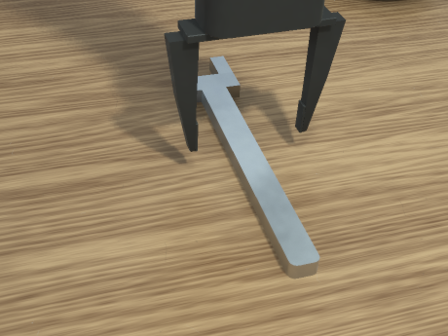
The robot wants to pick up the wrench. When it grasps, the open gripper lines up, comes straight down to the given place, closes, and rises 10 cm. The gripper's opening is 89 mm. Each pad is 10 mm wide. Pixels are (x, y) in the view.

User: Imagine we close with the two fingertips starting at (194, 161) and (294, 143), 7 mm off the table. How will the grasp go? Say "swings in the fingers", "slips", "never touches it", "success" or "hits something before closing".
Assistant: success
